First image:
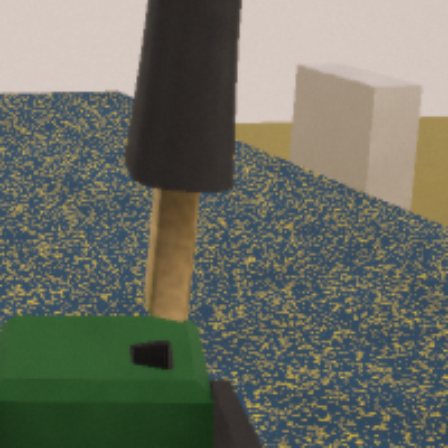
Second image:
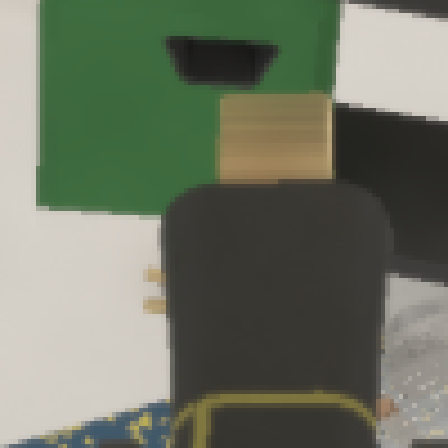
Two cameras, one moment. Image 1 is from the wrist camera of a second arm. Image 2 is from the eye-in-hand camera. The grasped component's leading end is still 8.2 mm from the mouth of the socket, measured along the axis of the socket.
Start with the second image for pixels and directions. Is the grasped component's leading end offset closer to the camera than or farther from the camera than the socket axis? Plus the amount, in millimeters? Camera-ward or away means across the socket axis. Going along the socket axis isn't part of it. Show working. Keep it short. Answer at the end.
The second image: tip at (275, 114), socket at (220, 62)
The first image: tip at (164, 307), socket at (151, 354)
Let g be the gap along the axis, d the offset away from the second image's camera, and s the offset to the right in the second image
s ≈ 5.2 mm
In the second image it looks 4.0 mm out along the axis: 0.62 g + 0.78 d - 0.01 s = 4.0
In the first image it looks 5.8 mm out along the axis: 0.93 g - 0.02 d - 0.36 s = 5.8
Solving: g = 8.2 mm, d = -1.3 mm
Answer: Closer, 1.3 mm
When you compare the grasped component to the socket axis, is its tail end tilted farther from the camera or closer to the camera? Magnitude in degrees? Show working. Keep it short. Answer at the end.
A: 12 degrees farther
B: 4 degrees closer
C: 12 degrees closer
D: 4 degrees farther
If it were straight, the grasped component would be seen about 39° from end-on
It's seen about 35° from end-on
Its tail end leans 39 - 35 = 4° closer to the camera, so its tip points farther from the camera
Answer: B
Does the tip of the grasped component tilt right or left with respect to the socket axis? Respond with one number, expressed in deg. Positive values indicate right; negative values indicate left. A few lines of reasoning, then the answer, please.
Tip at (275, 114)
30 mm back along its center line: (275, 341)
If it were straight, that would be at (260, 361)
The difference has a component of 13.2 px right
At about 13.03 px/mm, that's 13.2 / 13.03 = 1.0 mm
Its tail end leans asin(1.0 / 30) = 2° that way, so its tip points left
Answer: -2
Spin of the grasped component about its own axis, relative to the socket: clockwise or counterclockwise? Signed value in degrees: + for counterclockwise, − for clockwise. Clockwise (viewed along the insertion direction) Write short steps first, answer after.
Across its tip, its midline runs from (224, 115) to (326, 113)
Matched to the socket, that would run from (224, 111) to (326, 117)
So it's rolled about 5° counterclockwise
Answer: 5
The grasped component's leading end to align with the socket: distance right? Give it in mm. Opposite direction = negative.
-5.2
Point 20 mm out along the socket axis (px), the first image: (153, 205)
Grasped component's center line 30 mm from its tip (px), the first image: (186, 74)
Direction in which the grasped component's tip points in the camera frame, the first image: [-0.08, 0.98, 0.18]
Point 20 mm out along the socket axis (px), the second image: (206, 211)
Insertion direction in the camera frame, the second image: [0.04, -0.57, 0.82]
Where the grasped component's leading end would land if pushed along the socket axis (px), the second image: (279, 56)
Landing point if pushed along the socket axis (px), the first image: (163, 369)
